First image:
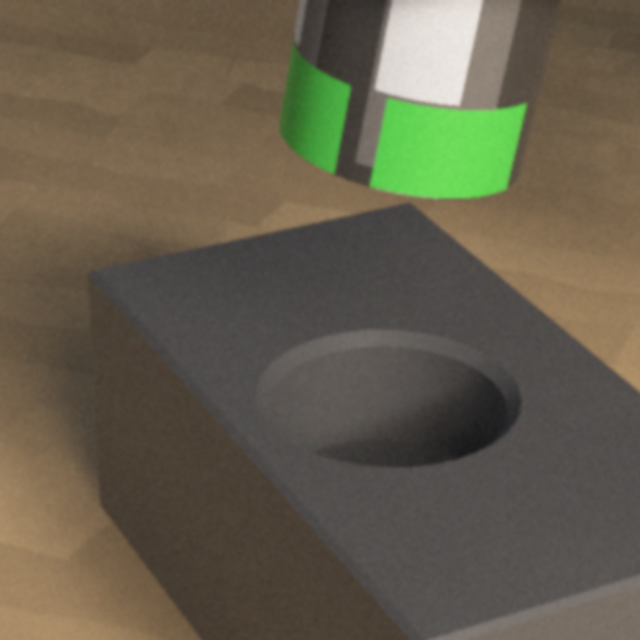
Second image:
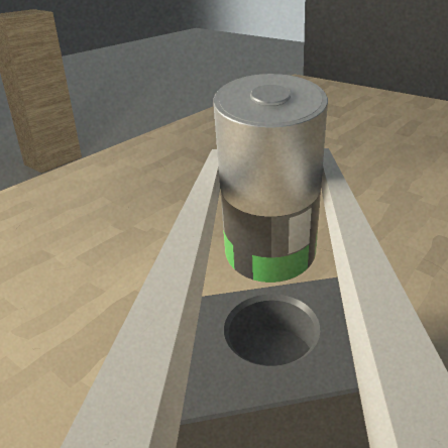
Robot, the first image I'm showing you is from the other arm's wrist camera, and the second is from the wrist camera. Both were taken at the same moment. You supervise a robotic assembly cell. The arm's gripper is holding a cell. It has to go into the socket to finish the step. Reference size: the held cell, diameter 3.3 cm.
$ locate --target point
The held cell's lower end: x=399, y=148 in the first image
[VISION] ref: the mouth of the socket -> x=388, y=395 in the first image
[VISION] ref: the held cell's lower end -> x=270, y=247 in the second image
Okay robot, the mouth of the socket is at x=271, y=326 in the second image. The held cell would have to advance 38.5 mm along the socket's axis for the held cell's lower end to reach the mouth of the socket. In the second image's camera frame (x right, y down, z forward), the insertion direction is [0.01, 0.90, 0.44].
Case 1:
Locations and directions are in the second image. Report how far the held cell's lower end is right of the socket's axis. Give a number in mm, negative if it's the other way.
0
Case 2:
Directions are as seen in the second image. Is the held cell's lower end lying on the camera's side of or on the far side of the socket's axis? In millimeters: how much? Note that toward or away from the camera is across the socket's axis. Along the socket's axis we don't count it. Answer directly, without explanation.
0 mm
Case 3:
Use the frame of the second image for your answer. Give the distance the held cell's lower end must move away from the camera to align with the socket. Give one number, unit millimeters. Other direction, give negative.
0
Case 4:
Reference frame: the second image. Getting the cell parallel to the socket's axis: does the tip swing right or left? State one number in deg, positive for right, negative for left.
0
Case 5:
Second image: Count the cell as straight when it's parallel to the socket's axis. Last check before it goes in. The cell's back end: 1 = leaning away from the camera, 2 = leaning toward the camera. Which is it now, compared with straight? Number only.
2
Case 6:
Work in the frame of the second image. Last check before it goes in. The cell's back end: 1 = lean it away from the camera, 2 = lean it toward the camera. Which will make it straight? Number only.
1
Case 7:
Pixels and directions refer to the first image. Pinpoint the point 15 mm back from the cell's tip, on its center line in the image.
x=422, y=40
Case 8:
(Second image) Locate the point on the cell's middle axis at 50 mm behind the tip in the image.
x=270, y=129
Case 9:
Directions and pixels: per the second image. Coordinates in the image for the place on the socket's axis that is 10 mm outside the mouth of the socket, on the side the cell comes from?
x=271, y=307
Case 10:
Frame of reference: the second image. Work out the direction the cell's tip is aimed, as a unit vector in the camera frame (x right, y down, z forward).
[0.01, 0.82, 0.58]
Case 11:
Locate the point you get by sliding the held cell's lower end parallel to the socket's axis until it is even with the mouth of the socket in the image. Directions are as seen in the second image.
x=271, y=327
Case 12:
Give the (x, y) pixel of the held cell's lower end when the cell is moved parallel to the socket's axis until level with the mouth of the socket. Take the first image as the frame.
x=389, y=395
